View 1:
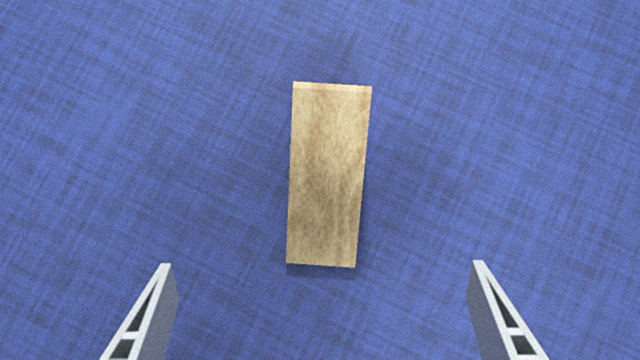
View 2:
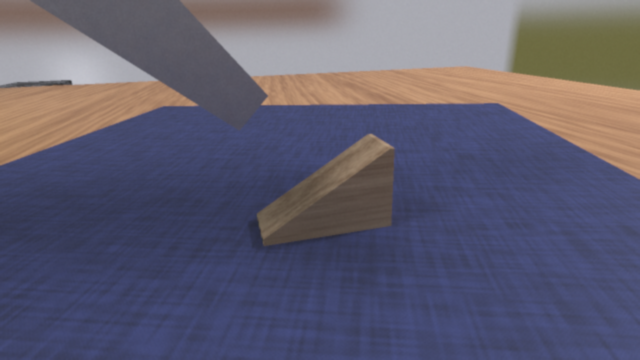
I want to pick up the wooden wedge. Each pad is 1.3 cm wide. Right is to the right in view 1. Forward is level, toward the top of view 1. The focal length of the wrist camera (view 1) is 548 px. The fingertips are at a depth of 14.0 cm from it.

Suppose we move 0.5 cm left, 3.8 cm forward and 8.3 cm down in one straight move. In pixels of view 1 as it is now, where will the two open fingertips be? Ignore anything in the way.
[218, 184] and [398, 182]

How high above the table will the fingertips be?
-2.3 cm

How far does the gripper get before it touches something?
About 6.2 cm

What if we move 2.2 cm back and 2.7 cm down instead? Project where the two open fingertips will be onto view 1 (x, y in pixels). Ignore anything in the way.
[195, 355] and [448, 353]

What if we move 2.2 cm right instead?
[261, 281] and [555, 278]

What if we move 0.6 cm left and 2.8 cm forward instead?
[155, 174] and [440, 171]

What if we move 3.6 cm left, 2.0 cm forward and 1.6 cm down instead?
[67, 211] and [326, 209]
